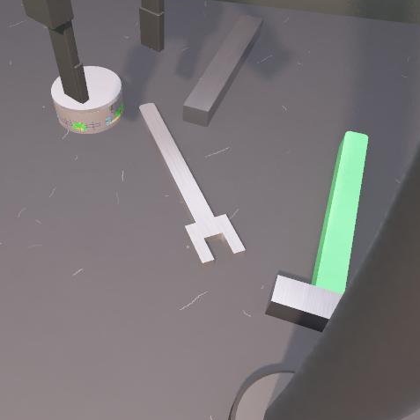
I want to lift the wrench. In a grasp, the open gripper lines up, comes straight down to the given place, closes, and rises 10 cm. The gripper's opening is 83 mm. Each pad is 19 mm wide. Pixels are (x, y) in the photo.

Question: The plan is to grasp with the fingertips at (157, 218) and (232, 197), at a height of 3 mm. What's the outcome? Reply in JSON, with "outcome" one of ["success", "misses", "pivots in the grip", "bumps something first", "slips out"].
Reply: {"outcome": "success"}
